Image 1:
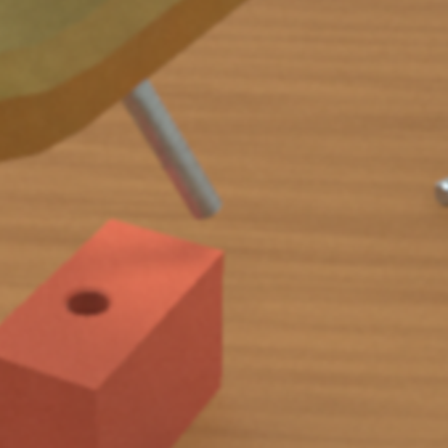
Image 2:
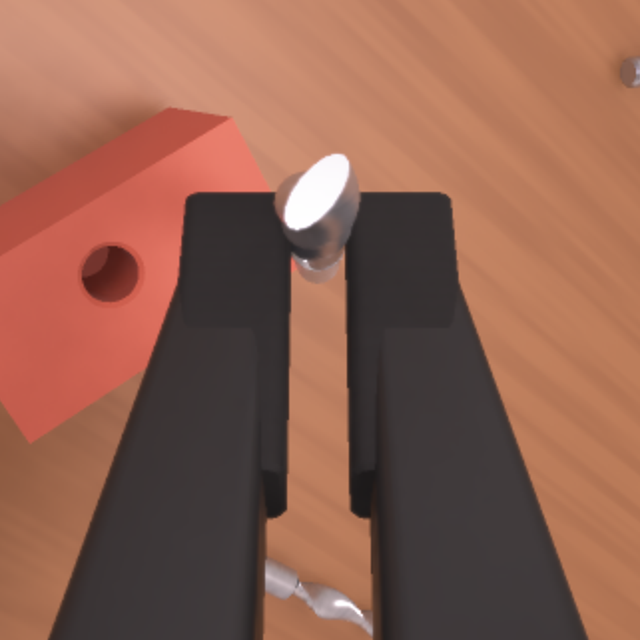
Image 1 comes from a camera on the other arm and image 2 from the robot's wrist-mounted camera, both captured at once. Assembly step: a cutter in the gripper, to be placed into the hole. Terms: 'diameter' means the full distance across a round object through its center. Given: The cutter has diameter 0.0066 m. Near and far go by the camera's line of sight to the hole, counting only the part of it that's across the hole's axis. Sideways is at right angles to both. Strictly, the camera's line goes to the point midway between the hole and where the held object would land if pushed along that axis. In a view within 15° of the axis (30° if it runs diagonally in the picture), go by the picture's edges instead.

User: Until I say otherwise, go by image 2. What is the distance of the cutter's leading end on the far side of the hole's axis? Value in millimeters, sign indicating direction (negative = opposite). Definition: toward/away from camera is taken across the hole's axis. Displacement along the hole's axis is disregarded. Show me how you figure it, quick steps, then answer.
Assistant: Image 2: leading end at (317, 261), hole at (111, 275)
Image 1: leading end at (208, 211), hole at (88, 300)
Let g be the gap along the axis, d the offset away from image 2's camera, and s the offset downward in image 2
s ≈ -17.0 mm
In image 2 it looks 22.4 mm out along the axis: 0.29 g + 0.94 d + 0.17 s = 22.4
In image 1 it looks 16.7 mm out along the axis: 0.82 g - 0.03 d - 0.58 s = 16.7
Solving: g = 9.2 mm, d = 24.1 mm
Final answer: 24.1
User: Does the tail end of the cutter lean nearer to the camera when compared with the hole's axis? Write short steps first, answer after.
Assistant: Leading end at (317, 261)
50 mm back along its center line: (317, 232)
If it were straight, that would be at (500, 341)
The difference has a component of 185.8 px nearer to the camera
At about 8.04 px/mm, that's 185.8 / 8.04 = 23.1 mm
Its tail end leans asin(23.1 / 50) = 28° that way, so its leading end points further from the camera
Final answer: Yes
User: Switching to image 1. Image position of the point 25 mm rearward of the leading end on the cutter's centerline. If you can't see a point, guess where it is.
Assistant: (149, 114)
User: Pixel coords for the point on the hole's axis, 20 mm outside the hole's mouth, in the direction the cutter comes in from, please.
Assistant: (84, 213)
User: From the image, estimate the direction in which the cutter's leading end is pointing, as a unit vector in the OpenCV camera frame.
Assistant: [0.48, 0.74, 0.47]
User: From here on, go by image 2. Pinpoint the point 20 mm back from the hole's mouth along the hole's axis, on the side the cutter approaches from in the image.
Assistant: (146, 303)
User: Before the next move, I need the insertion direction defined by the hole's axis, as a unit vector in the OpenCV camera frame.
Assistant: [-0.40, -0.18, 0.90]
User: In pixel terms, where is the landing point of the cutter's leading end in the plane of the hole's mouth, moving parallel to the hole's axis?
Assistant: (294, 251)
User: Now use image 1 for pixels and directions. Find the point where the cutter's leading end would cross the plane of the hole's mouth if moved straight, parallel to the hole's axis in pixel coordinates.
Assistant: (208, 250)
